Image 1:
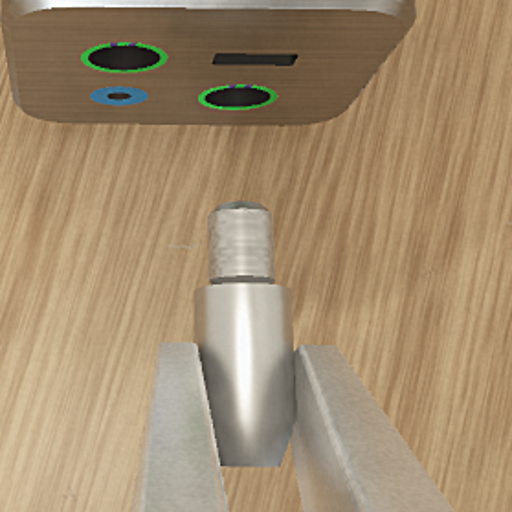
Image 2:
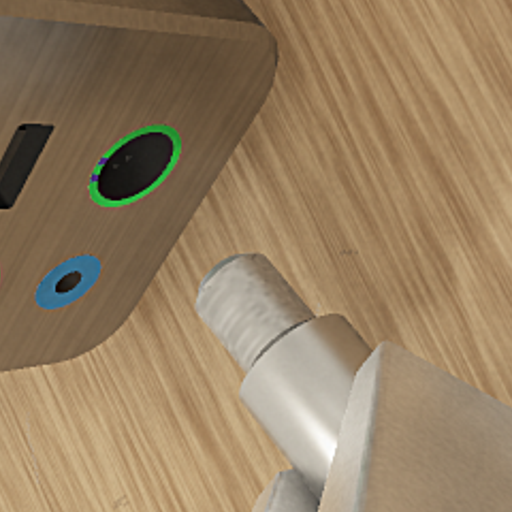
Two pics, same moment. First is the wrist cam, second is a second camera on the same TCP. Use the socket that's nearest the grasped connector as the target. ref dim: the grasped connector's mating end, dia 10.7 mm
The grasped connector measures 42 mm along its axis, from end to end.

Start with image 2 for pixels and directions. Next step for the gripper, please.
It's lined up and straight, so guide it straight in.
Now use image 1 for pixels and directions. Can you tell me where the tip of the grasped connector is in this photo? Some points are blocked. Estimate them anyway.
[239, 206]
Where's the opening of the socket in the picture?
[237, 97]
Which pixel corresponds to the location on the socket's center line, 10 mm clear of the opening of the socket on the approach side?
[238, 154]
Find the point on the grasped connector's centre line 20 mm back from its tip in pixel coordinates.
[243, 327]
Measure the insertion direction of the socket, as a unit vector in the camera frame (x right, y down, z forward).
[0.02, -0.97, 0.24]
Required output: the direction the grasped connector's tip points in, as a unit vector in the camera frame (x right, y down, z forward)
[0.01, -0.97, 0.24]
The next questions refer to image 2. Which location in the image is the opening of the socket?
[135, 166]
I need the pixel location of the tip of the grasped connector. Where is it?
[224, 276]
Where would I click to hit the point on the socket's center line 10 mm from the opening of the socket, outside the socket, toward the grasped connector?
[182, 223]
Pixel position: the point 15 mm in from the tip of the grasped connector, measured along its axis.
[299, 367]
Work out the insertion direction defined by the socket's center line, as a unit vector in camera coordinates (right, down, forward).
[-0.61, -0.75, 0.24]
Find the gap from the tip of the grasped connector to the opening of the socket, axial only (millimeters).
18.8 mm
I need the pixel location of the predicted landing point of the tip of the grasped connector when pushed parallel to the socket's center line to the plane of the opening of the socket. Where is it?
[135, 166]
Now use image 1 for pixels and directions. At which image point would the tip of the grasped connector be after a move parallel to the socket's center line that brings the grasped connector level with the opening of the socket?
[237, 97]
